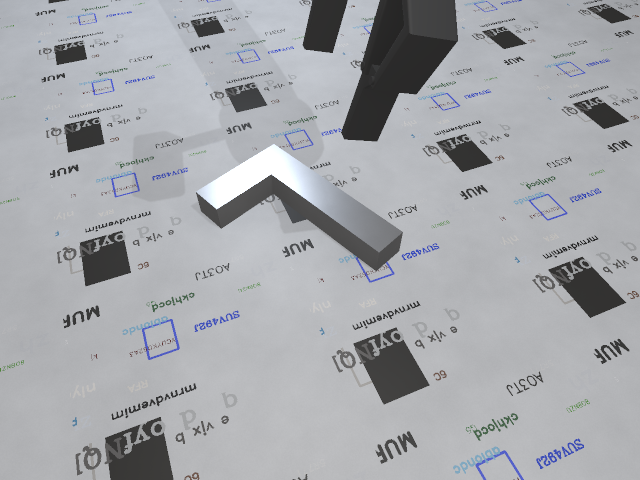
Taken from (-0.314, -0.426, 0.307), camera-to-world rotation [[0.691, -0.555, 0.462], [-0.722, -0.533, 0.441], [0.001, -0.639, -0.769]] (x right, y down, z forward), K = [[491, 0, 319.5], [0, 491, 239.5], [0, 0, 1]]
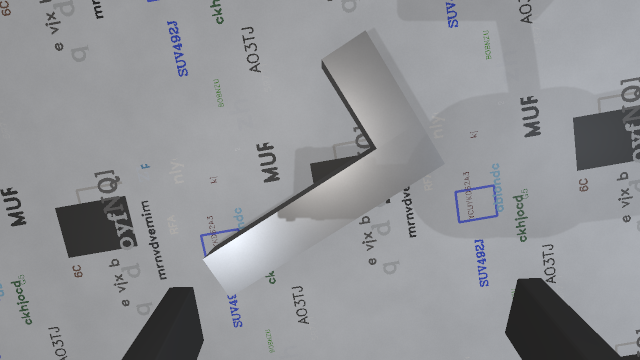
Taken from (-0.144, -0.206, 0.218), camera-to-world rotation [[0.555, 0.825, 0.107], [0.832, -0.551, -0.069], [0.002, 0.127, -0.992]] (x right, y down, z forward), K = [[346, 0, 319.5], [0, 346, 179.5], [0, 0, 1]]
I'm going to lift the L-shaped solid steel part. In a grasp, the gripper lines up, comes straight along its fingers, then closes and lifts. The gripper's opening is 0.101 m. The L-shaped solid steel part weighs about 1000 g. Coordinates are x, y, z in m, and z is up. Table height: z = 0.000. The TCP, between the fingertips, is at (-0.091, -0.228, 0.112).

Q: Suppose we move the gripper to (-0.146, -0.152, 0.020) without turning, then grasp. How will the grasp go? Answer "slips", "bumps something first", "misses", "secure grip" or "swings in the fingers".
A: slips

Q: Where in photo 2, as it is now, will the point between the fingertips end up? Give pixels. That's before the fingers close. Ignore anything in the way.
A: (399, 78)

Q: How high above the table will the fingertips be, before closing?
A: 0.020 m

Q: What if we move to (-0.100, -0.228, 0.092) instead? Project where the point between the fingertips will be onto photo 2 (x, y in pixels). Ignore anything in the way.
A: (335, 264)

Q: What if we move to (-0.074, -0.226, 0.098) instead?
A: (380, 325)
